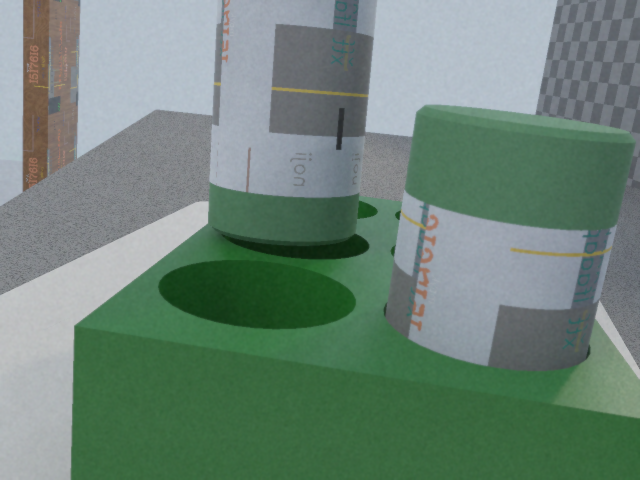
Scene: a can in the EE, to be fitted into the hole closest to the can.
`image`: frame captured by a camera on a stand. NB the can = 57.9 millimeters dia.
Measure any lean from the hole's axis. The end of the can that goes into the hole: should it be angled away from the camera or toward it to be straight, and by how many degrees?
Away from the camera, 3°
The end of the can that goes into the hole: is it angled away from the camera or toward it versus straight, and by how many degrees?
Toward the camera, 3°
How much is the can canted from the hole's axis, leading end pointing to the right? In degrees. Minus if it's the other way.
2
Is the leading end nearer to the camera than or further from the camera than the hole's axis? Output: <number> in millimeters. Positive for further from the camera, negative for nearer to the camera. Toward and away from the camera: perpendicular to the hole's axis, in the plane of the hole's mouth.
-4
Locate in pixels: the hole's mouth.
(295, 236)
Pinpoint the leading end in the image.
(282, 229)
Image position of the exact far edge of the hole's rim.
(296, 219)
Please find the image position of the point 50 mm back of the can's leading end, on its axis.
(290, 100)
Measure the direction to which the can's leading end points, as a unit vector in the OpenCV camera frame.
[-0.08, 0.97, 0.21]
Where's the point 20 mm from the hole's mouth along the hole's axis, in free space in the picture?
(300, 187)
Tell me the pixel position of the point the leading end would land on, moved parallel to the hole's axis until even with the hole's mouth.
(281, 237)
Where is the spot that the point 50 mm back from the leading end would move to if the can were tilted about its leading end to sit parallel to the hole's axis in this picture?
(295, 100)
